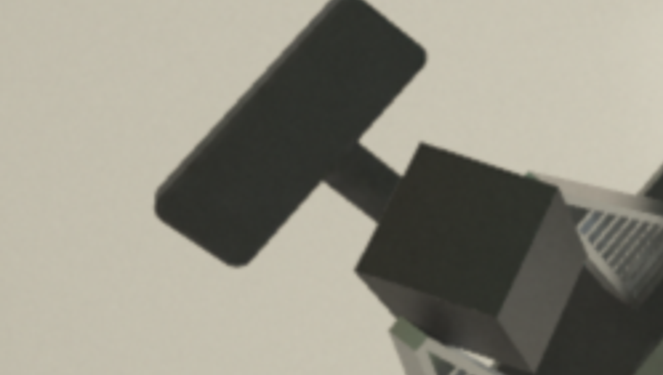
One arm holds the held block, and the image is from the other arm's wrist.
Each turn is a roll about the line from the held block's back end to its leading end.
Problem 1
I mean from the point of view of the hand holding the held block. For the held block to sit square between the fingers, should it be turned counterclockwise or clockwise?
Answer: Counterclockwise
